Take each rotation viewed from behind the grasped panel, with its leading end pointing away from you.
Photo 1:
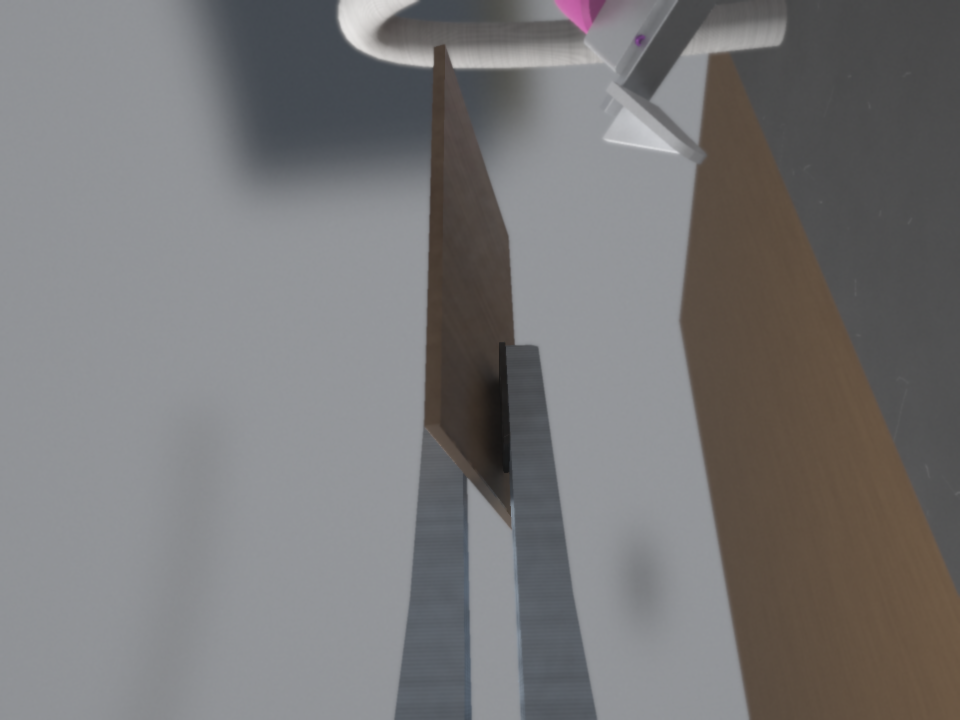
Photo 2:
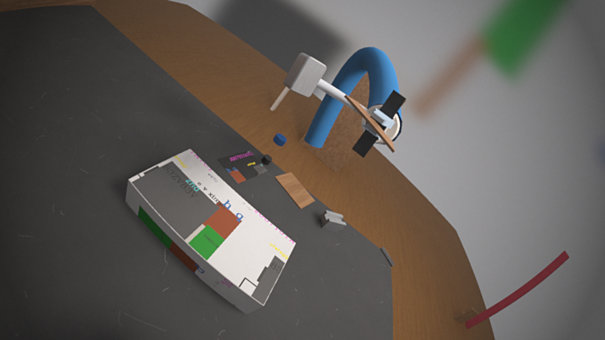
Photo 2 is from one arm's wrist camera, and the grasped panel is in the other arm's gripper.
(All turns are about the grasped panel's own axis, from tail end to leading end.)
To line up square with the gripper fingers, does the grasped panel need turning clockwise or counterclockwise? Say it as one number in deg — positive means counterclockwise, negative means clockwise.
-13

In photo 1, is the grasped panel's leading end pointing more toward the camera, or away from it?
away
